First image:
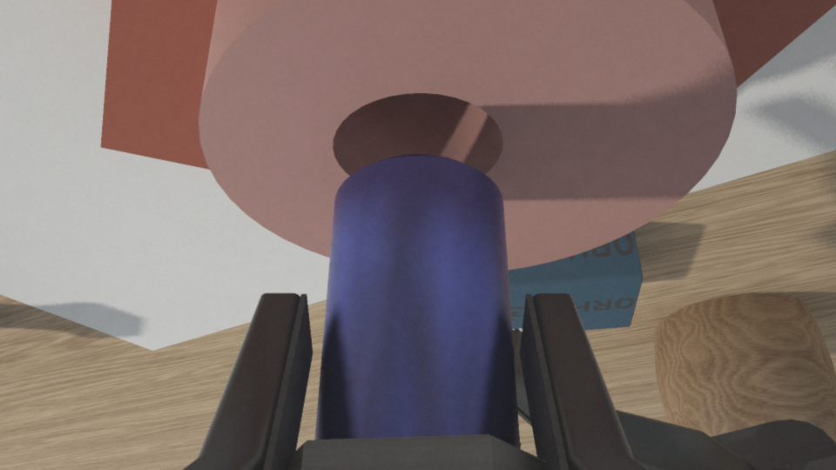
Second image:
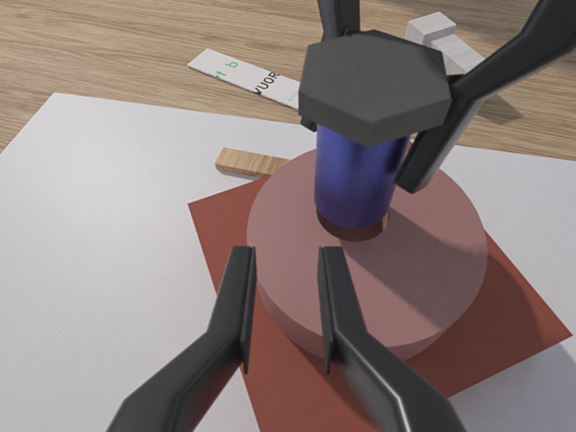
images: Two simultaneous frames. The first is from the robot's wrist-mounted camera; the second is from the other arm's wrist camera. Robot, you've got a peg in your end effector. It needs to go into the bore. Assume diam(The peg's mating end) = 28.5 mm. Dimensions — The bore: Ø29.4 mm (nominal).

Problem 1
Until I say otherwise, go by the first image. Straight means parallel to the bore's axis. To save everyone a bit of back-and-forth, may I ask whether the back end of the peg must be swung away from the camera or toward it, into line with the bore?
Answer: Away
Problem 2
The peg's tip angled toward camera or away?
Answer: away
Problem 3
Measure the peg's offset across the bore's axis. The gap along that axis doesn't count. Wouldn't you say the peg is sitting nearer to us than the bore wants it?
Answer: No
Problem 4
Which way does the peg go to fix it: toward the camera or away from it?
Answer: Toward the camera, 2.3 mm.
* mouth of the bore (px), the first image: (418, 149)
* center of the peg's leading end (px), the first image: (418, 199)
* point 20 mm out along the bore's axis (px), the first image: (420, 250)
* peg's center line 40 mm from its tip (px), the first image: (417, 431)
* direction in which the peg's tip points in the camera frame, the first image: [0.01, -0.84, 0.54]
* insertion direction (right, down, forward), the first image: [-0.02, -0.87, 0.49]
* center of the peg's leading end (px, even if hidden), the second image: (351, 200)
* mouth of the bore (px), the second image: (352, 209)
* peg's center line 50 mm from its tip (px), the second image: (371, 84)
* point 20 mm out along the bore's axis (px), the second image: (358, 178)
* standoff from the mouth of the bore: 8.7 mm
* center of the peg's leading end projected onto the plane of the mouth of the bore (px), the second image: (349, 213)
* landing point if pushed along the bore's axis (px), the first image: (417, 157)
